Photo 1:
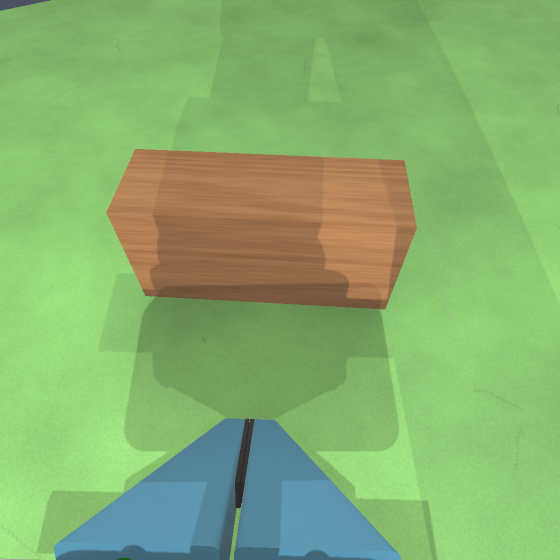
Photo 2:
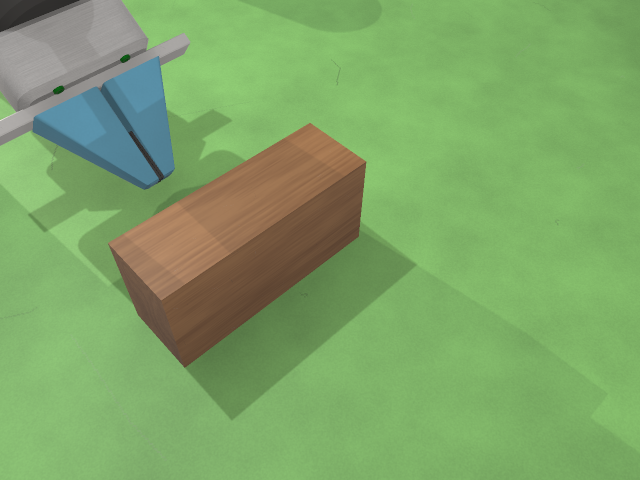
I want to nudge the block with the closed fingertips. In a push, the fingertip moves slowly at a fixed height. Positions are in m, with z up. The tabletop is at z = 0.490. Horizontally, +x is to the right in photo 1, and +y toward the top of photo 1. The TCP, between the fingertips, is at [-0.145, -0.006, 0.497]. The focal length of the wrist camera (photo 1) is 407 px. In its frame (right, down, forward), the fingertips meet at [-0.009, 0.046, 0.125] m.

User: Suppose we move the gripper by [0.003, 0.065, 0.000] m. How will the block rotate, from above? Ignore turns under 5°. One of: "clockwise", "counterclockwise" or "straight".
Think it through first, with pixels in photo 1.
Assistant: The push goes from [250, 430] to [264, 266].
In photo 1, it goes mostly up.
The center of mass is at [265, 232]. Projected to the push's height, it's at [266, 259].
The push's line passes through the center of mass.
Pushing up, through the center of mass, slides it with almost no turn.
Answer: straight

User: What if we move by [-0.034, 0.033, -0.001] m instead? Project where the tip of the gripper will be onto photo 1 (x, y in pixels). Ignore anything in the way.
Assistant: [160, 337]

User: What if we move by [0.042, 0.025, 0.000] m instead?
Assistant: [374, 354]

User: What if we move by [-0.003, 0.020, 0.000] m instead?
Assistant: [243, 370]
